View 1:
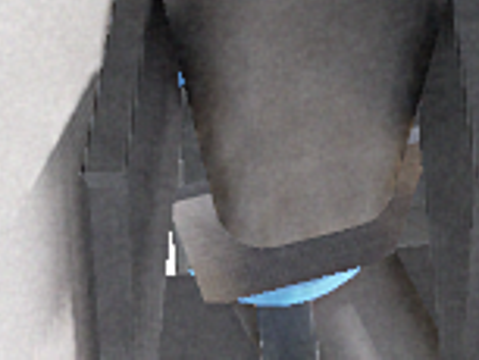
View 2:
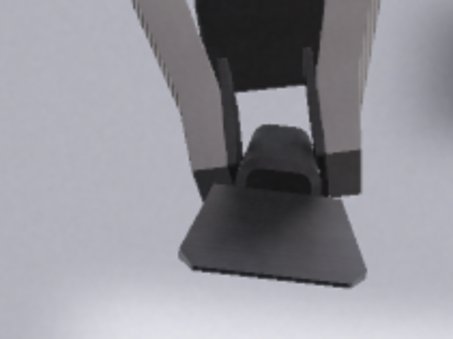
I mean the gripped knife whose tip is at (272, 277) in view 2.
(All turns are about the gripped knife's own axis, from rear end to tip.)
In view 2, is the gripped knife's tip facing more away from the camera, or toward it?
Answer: Toward
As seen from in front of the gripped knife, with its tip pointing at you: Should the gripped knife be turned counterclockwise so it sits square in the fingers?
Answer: Yes
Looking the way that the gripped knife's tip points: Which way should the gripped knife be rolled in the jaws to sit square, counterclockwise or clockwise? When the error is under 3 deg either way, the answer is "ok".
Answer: Clockwise
